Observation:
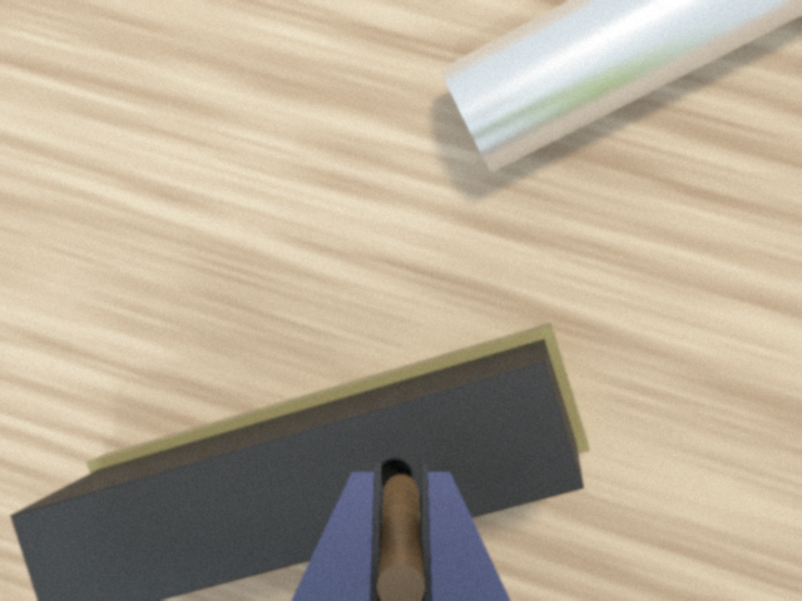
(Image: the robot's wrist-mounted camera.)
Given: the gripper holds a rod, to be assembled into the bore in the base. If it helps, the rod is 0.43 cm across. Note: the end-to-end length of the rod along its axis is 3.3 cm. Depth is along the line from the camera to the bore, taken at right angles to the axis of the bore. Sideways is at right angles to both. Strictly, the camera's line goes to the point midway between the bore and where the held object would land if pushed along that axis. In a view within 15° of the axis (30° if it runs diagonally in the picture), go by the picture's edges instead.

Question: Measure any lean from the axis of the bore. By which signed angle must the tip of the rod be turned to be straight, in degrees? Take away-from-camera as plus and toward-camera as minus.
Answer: -5°

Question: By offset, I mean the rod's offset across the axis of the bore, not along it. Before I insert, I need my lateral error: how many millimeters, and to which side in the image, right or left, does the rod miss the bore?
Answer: 1.7 mm, right

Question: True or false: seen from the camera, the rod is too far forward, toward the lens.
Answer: True

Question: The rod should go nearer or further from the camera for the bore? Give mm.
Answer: Further, 1.4 mm.

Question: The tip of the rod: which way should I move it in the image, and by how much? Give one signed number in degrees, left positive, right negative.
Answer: -7°
